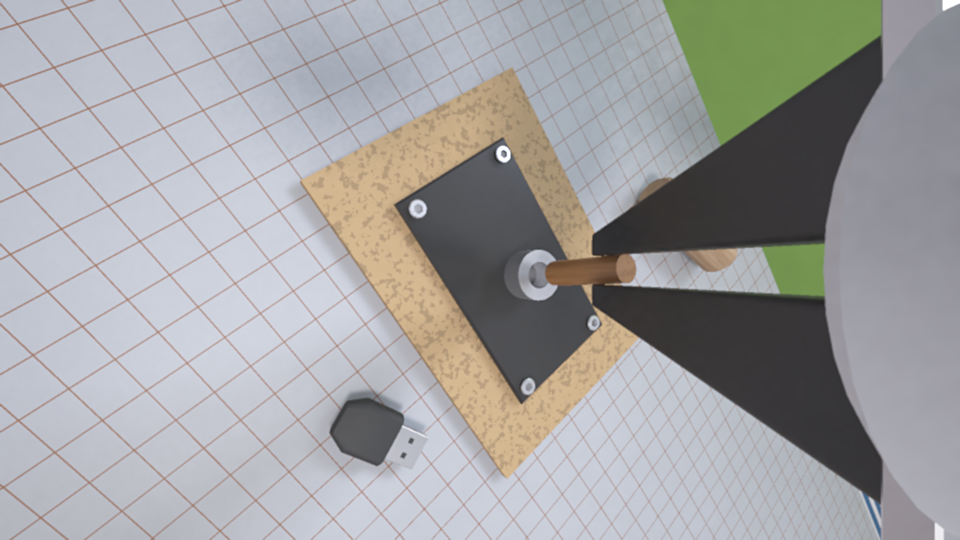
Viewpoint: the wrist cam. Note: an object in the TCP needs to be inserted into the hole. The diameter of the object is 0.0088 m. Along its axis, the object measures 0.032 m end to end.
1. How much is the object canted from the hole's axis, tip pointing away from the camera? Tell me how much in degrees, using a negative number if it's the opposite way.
-4

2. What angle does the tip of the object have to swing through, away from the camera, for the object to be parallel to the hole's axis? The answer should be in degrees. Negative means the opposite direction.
+4

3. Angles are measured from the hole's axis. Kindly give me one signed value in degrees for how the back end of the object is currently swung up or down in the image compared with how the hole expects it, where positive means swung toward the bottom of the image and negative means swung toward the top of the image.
-3°

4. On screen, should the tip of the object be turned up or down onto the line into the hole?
up
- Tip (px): [554, 273]
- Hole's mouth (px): [539, 275]
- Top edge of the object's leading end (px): [554, 261]
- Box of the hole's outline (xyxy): [528, 261, 550, 288]
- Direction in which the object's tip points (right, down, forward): [-0.52, 0.05, 0.85]
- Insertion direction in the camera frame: [-0.47, 0.00, 0.88]
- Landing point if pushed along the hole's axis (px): [539, 273]
